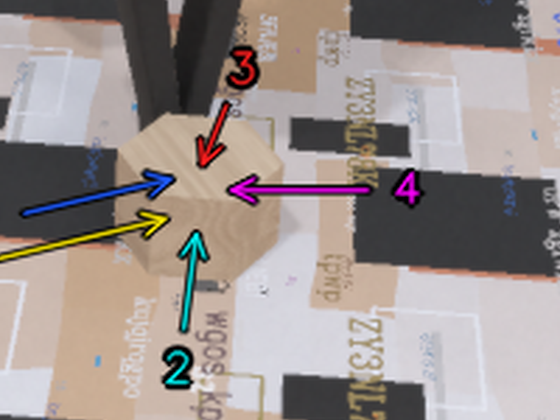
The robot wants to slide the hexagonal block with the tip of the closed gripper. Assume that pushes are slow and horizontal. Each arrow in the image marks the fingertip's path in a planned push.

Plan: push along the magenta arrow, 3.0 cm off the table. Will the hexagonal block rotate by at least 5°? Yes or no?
Yes
